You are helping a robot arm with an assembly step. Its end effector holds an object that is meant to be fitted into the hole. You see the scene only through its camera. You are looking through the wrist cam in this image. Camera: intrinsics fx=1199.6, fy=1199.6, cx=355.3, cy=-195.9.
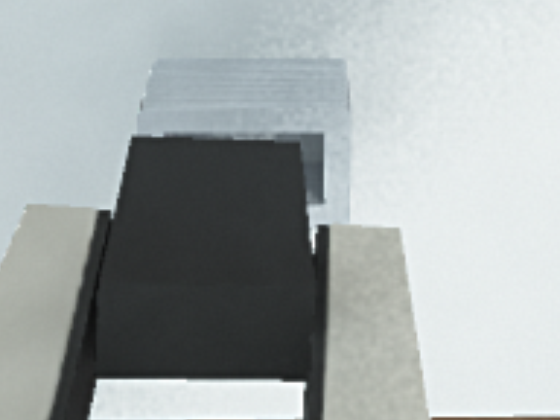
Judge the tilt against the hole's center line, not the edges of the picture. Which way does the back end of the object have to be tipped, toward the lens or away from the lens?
Away from the lens
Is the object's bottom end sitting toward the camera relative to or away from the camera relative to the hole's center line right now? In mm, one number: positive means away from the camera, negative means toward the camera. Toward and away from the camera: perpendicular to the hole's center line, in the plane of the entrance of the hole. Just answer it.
-4.8
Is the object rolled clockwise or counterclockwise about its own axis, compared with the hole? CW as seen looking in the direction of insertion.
clockwise
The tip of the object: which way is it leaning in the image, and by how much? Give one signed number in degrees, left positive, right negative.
3°
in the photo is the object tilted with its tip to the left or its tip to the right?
left
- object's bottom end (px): (213, 176)
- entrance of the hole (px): (244, 169)
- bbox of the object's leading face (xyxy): [127, 135, 300, 216]
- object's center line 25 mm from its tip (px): (206, 310)
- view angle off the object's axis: 25 degrees
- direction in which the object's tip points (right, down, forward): [-0.09, -0.14, 0.99]
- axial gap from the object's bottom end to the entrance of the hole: 10.5 mm
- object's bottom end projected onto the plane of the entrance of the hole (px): (221, 127)
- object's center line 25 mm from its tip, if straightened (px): (188, 333)
